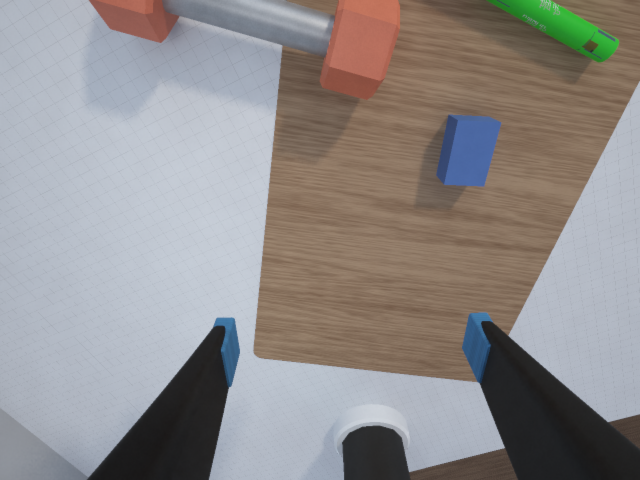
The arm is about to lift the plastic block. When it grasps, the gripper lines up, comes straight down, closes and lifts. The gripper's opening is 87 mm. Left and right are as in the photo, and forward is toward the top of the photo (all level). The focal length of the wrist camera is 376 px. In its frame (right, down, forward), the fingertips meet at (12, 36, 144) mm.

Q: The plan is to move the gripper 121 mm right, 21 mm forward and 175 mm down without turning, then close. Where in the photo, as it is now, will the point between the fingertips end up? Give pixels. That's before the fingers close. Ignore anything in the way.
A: (493, 154)

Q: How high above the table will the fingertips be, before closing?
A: 11 mm

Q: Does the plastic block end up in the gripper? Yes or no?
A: Yes

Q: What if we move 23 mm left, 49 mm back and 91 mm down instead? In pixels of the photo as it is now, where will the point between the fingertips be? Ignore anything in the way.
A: (303, 295)

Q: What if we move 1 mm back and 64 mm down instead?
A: (342, 250)

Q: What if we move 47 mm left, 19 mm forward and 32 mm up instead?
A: (195, 360)

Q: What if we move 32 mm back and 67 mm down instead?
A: (340, 294)
